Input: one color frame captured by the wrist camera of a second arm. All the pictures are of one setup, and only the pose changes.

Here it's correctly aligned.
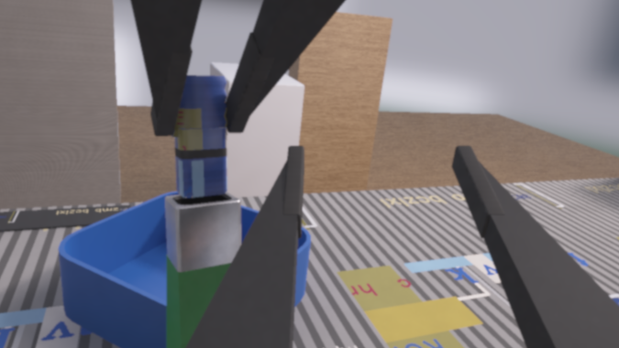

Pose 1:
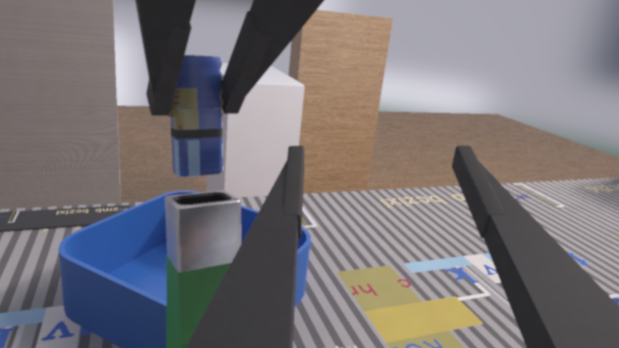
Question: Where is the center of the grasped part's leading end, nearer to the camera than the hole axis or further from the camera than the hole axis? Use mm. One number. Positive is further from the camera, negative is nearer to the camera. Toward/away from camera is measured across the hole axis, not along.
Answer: 2.6

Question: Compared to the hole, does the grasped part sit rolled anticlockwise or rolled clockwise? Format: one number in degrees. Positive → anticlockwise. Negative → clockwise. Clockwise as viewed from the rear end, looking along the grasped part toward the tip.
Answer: 1

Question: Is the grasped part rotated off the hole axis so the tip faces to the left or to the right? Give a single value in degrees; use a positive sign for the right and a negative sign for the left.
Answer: 0

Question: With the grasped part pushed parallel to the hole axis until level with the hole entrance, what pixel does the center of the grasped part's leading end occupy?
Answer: (198, 196)

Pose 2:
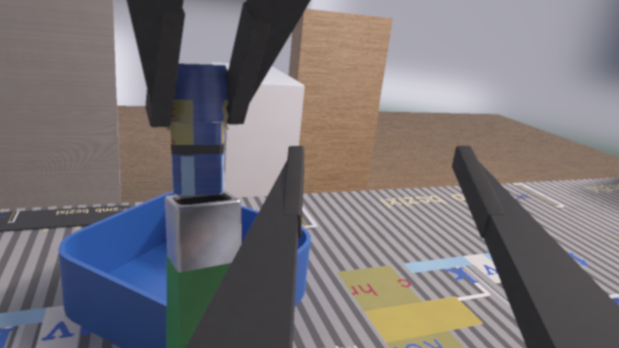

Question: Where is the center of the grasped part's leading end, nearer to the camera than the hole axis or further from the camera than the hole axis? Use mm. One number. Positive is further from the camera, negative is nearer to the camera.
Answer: -11.9

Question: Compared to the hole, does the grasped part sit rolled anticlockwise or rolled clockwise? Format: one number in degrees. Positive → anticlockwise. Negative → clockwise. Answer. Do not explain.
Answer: -20

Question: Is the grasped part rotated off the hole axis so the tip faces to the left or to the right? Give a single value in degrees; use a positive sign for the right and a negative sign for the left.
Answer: 0

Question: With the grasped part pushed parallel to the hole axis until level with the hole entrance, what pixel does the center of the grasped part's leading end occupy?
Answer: (199, 206)

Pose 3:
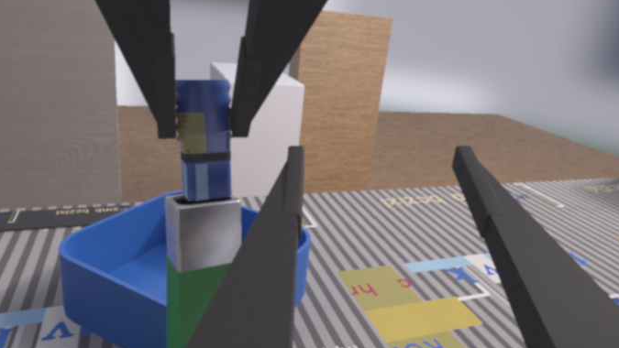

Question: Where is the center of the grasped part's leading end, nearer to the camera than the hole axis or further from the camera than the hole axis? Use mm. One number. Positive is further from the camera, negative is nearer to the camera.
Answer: 0.8

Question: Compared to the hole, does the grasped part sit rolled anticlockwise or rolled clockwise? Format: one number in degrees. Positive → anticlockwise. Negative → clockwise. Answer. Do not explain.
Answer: -5

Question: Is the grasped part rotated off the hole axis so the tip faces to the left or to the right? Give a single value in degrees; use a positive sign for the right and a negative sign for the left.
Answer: 1

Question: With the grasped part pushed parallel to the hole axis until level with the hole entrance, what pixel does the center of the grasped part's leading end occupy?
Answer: (207, 197)

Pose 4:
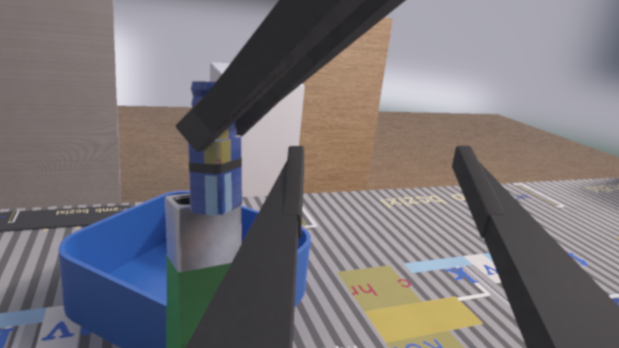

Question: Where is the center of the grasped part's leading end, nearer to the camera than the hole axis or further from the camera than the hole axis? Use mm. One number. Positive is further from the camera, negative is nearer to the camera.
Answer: -15.6

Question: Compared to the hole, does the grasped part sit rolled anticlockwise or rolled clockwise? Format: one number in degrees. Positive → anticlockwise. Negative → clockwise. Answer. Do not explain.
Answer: 41

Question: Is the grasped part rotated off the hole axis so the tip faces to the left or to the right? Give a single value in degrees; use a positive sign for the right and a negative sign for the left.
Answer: 0

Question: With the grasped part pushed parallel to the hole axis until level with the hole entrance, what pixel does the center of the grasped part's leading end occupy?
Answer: (217, 208)

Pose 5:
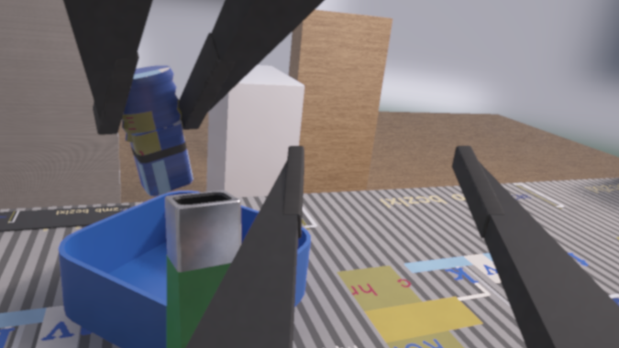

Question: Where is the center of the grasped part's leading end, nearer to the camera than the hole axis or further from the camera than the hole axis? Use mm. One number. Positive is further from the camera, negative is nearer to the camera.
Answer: 3.7

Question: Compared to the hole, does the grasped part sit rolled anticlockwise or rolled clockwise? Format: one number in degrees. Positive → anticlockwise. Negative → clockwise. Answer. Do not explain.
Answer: 5

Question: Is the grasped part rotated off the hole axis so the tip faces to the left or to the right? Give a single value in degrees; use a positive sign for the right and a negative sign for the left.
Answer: 8

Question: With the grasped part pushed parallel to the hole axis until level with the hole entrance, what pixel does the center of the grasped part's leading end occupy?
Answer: (168, 197)

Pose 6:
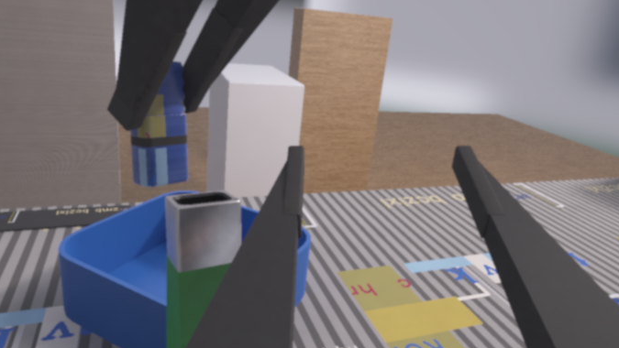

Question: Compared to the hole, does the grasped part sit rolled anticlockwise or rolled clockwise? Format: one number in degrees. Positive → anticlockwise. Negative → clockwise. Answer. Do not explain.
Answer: 18

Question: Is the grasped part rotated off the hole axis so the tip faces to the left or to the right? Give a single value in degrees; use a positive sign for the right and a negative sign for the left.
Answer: 0

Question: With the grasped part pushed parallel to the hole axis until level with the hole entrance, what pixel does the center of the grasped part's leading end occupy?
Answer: (162, 200)

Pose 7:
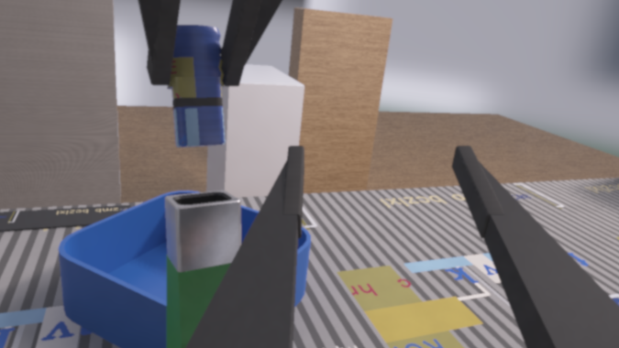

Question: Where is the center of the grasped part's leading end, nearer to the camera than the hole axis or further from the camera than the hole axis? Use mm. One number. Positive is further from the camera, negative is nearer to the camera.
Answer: 0.1

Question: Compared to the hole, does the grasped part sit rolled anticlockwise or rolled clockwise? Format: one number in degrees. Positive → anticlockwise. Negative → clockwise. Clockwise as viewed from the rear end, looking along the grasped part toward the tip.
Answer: -9

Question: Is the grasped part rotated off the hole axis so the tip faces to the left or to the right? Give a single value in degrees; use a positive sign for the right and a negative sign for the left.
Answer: 2

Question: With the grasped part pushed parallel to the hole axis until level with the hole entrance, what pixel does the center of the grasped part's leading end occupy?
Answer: (202, 198)
